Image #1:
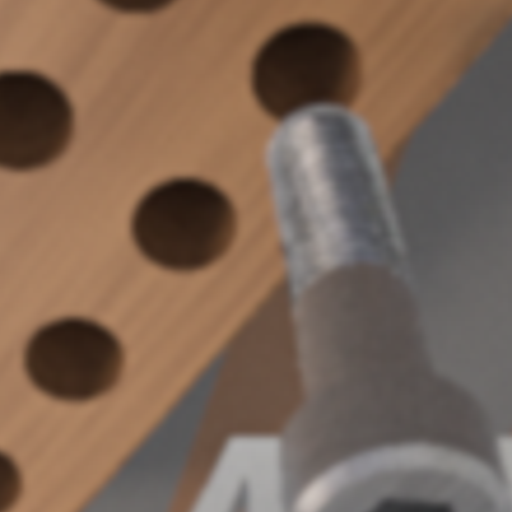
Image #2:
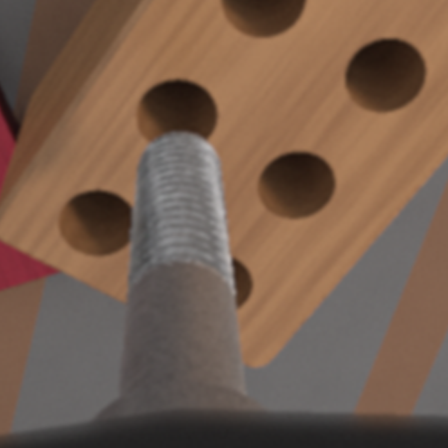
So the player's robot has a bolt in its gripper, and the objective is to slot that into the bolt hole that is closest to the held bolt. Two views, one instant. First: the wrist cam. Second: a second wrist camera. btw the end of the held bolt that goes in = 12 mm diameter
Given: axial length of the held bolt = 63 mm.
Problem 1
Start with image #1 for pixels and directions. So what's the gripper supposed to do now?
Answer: Tilt the bolt's back end 3° toward the viewer, pivoting on its leading end. Move the bolt 1.1 mm toward the viewer. Then push it straight in.
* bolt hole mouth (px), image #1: (307, 74)
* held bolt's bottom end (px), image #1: (321, 151)
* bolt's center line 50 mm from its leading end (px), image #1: (381, 439)
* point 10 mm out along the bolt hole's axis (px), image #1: (314, 111)
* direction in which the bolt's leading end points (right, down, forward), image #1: [-0.02, -0.62, 0.78]
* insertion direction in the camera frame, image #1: [-0.01, -0.57, 0.82]
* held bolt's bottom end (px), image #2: (179, 168)
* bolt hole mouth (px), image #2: (177, 116)
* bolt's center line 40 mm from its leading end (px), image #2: (181, 368)
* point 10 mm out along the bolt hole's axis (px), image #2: (178, 147)
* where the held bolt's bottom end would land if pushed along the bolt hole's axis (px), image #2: (176, 109)
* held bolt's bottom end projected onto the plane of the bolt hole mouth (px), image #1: (306, 84)
